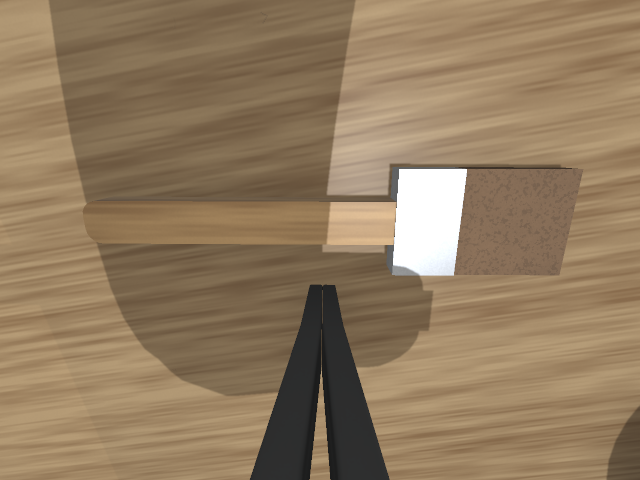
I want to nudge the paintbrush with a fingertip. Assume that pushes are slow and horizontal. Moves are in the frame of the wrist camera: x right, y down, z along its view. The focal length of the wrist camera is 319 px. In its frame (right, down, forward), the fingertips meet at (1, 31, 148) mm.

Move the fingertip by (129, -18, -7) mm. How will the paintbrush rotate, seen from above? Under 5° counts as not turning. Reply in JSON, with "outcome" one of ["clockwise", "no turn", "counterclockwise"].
{"outcome": "no turn"}

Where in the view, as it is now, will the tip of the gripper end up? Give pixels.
(615, 269)

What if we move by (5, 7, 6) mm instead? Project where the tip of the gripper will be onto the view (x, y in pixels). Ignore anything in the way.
(333, 319)
